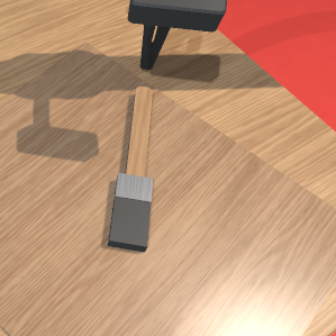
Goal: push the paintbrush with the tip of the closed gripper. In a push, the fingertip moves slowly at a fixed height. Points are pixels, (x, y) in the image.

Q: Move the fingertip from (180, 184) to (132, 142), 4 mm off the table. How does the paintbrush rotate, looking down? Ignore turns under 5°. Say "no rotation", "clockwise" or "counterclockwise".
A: counterclockwise
